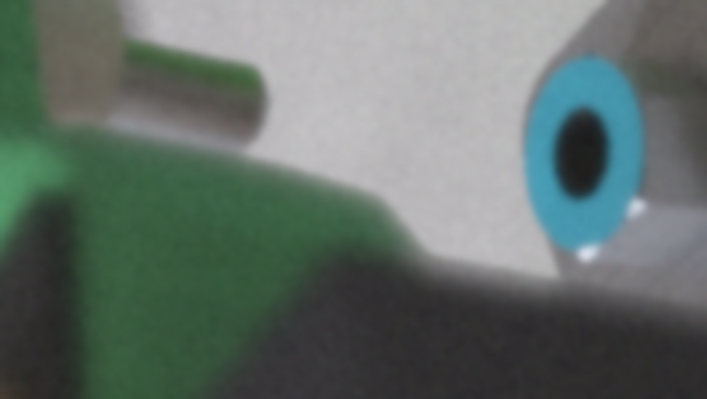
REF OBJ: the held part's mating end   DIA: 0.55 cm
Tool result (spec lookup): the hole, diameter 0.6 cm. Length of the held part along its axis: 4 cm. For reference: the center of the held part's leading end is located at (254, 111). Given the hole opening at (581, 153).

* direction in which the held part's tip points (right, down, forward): [0.93, 0.22, 0.31]
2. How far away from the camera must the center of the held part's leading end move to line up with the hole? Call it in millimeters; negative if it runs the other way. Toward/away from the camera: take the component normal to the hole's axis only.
-3
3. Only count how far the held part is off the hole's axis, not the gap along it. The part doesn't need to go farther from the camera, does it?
No, it doesn't.
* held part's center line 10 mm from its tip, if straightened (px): (101, 94)
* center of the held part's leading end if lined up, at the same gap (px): (278, 118)
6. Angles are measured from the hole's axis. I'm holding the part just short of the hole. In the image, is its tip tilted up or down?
Down
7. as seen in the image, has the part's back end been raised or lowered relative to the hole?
it's been raised.
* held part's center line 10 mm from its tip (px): (102, 79)
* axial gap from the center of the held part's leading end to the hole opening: 21 mm
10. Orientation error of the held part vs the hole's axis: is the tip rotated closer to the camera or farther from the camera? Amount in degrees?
closer, 1°
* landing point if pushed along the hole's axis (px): (552, 146)
